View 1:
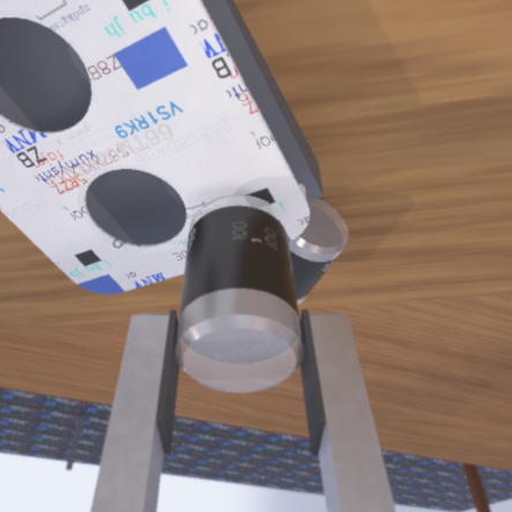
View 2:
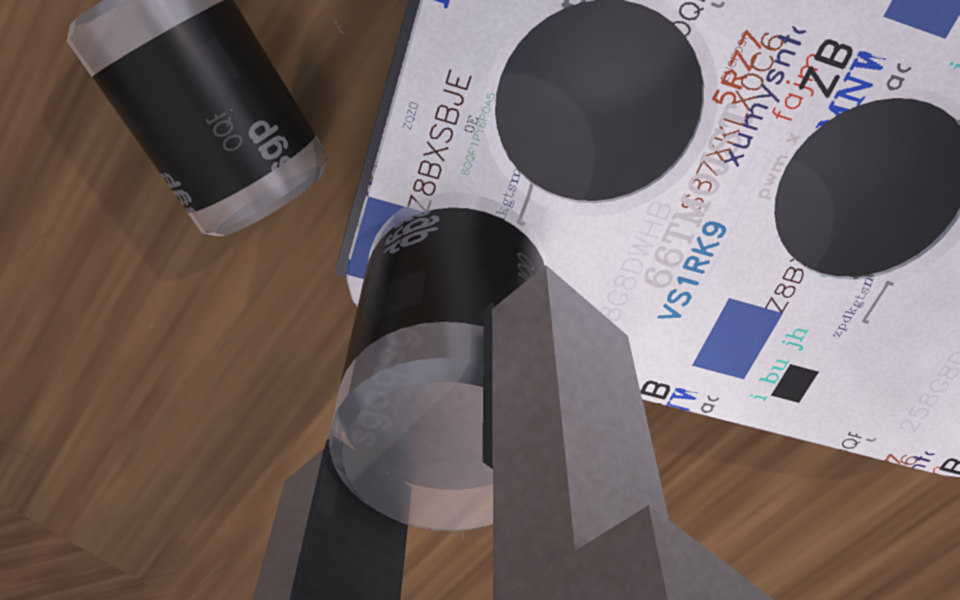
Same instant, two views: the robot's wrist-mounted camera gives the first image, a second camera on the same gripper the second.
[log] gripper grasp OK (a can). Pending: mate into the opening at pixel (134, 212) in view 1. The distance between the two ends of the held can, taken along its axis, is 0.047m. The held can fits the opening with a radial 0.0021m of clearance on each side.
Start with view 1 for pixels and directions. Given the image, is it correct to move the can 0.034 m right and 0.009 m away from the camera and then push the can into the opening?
Not yet. That move goes the wrong way. Tilt the can's rear end 3.7 deg left and 2.0 deg away from the camera, pivoting on its leading end. Shift the can 0.034 m left and 0.009 m away from the camera. Then push it straight in.
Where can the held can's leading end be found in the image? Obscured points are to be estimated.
(237,229)
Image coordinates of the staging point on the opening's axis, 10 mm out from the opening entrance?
(127,233)
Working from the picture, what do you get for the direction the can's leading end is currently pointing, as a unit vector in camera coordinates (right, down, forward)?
[0.02, -0.60, 0.80]
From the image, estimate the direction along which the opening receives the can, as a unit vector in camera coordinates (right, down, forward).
[0.09, -0.61, 0.79]
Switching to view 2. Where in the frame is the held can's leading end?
(457,266)
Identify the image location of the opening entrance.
(600,109)
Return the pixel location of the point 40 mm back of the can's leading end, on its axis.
(448,425)
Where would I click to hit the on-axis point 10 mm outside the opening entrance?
(609,130)
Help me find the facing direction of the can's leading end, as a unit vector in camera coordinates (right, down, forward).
[0.01, -0.56, 0.83]
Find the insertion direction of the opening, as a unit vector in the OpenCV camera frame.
[-0.02, -0.51, 0.86]
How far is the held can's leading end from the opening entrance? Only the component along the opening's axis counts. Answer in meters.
0.007 m
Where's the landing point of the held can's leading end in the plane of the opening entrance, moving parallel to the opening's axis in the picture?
(457,248)
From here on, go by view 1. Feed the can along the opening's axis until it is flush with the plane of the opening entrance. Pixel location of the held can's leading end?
(238,215)
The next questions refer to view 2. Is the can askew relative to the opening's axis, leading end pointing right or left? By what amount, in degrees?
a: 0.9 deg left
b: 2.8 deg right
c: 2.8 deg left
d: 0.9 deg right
b
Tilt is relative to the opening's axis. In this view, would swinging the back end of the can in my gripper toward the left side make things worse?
Yes
